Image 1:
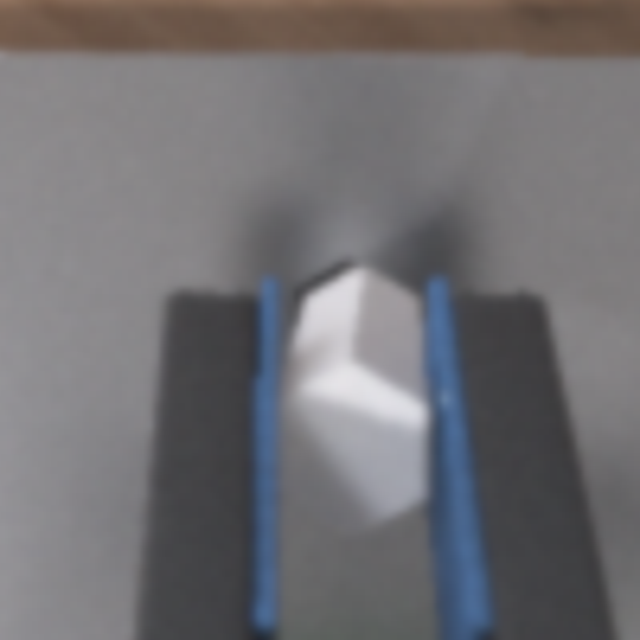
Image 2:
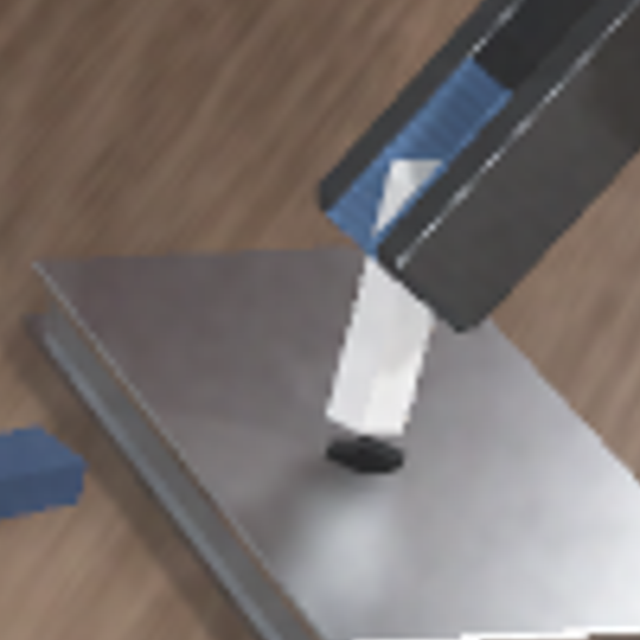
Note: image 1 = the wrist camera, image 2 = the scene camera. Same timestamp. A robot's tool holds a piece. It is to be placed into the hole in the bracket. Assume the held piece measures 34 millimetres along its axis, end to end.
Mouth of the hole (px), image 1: (348, 321)
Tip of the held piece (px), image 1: (363, 330)
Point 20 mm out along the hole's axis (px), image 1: (345, 367)
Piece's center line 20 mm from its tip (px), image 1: (356, 391)
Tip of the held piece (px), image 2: (366, 415)
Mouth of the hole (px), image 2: (364, 454)
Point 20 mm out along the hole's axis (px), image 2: (394, 314)
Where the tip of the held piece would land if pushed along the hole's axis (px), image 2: (359, 449)
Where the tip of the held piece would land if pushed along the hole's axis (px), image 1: (363, 320)

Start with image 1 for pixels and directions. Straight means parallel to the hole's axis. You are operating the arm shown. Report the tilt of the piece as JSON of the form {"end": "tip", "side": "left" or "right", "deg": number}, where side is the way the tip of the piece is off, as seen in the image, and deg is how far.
{"end": "tip", "side": "right", "deg": 2}

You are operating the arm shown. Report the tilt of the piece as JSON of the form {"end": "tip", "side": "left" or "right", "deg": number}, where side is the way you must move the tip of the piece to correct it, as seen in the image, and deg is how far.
{"end": "tip", "side": "left", "deg": 2}

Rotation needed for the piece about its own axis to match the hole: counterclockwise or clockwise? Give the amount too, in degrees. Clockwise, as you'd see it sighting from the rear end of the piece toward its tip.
0 deg
